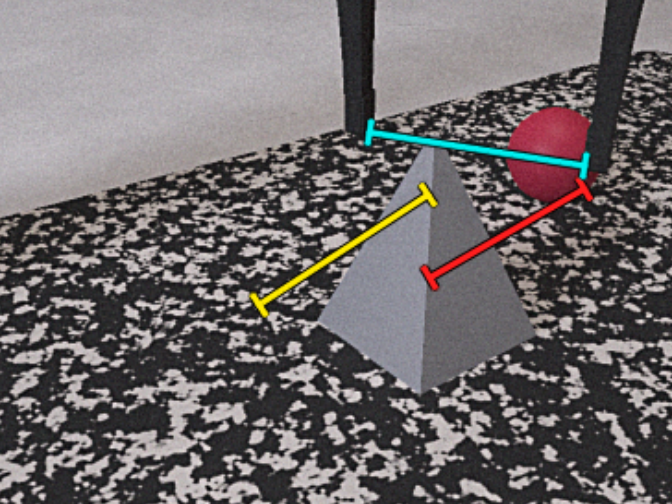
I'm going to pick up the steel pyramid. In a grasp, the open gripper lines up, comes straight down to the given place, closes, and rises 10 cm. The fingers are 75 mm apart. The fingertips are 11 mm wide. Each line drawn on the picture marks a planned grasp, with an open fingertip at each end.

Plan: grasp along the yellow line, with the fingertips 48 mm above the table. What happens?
A finger hits the steel pyramid on the way in.
